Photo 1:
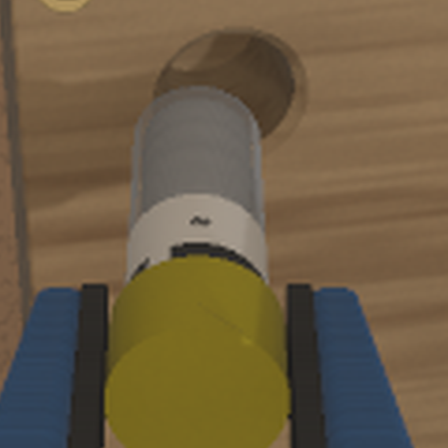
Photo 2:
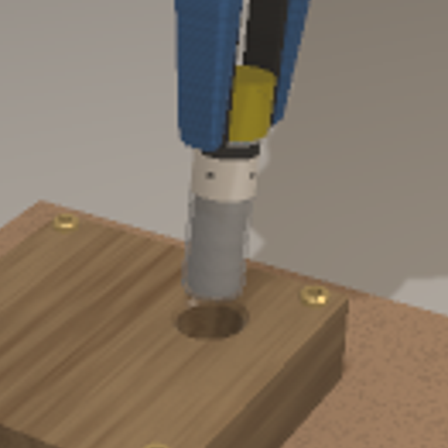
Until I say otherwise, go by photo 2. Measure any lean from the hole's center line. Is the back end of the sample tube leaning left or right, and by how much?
Right, 6°
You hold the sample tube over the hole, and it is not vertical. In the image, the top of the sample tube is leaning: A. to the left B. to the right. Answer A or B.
B
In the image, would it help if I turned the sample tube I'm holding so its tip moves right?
Yes
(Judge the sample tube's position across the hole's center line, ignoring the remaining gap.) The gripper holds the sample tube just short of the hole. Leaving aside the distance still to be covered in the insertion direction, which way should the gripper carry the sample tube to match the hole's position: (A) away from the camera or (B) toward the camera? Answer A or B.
B
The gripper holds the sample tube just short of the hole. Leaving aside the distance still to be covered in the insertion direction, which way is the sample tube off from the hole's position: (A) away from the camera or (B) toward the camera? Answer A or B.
A
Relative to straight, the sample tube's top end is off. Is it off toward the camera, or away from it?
away
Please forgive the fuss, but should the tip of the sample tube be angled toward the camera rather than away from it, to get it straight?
No
